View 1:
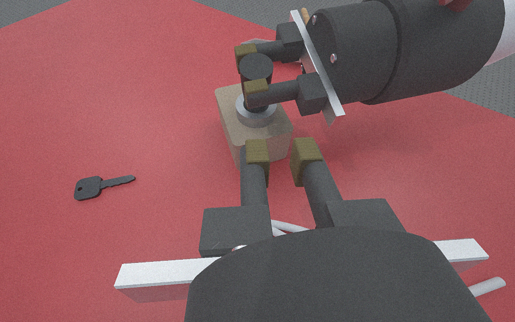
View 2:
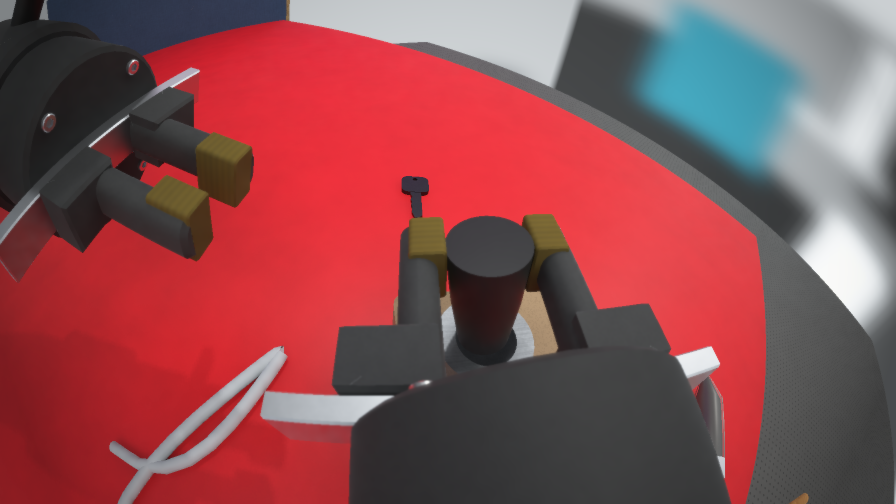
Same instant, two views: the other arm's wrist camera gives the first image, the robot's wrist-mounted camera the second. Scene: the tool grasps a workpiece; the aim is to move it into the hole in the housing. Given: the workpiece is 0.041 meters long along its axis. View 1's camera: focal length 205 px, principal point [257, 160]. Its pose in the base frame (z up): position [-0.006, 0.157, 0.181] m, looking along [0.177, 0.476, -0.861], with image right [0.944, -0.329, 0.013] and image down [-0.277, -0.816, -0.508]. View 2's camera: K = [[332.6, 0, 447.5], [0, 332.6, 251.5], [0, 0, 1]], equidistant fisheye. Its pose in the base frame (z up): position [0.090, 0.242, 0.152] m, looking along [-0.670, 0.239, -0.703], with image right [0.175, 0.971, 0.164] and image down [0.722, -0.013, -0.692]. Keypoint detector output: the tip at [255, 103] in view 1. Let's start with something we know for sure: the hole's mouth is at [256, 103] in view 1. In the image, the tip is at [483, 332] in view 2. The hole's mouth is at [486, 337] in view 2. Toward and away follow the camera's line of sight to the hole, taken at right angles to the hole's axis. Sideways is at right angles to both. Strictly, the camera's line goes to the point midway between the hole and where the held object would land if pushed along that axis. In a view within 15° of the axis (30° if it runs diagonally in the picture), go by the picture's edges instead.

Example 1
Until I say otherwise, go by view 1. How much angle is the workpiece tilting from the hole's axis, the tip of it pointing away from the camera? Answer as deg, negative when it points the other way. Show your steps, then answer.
If it were straight, the workpiece would be seen about 46° from end-on
It's seen about 34° from end-on
Its rear end leans 46 - 34 = 12° towards the camera, so its tip points away from the camera
So: 12
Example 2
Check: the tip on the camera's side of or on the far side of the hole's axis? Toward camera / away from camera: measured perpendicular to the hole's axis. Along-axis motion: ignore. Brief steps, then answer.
View 1: tip at [255, 103], hole at [256, 103]
View 2: tip at [483, 332], hole at [486, 337]
Let g be the gap along the axis, d the offset away from view 1's camera, and s the offset to the right in view 1
s ≈ -0.4 mm
In view 1 it looks 0.3 mm out along the axis: 0.72 g + 0.69 d = 0.3
In view 2 it looks -2.0 mm across the axis (right is positive): 0.95 d + 0.31 s = -2.0
Solving: g = 2.3 mm, d = -2.0 mm
So: camera's side
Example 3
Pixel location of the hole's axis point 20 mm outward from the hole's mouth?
[256, 84]
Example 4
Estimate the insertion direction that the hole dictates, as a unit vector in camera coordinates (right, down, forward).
[-0.01, 0.51, 0.86]
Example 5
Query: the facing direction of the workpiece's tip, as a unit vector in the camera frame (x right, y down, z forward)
[-0.02, 0.32, 0.95]
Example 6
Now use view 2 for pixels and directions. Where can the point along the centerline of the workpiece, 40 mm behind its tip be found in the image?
[489, 246]
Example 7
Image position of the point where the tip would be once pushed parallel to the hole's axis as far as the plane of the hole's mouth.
[481, 335]
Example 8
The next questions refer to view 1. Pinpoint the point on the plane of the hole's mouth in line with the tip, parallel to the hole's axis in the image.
[255, 105]
